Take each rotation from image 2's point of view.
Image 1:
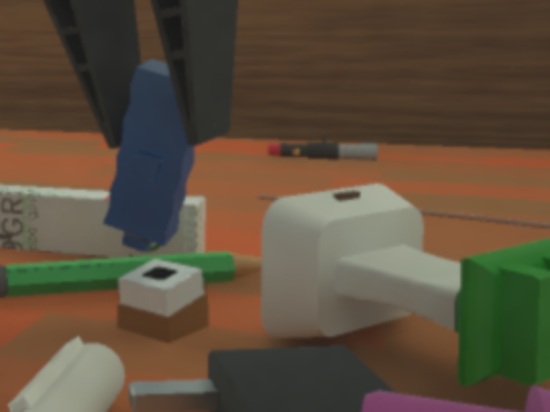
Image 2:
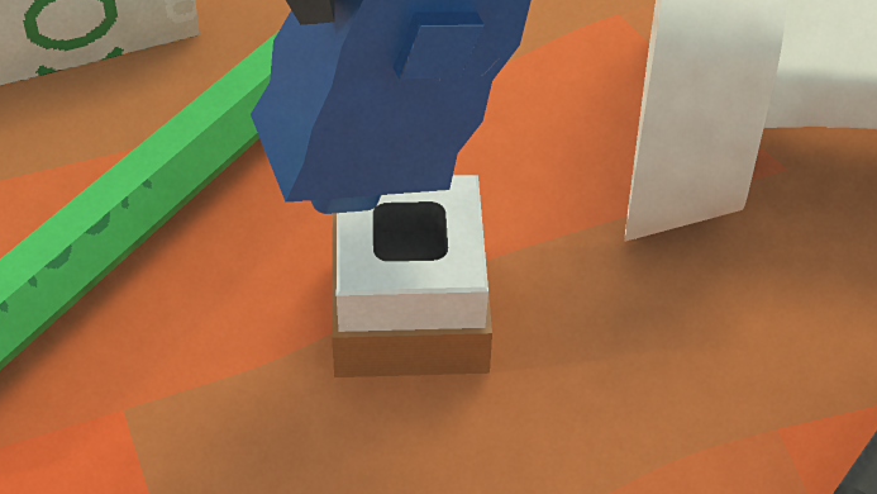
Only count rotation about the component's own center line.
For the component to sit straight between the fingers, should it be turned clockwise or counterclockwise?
Clockwise

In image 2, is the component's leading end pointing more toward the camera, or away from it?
Away

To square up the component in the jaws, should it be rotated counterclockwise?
No
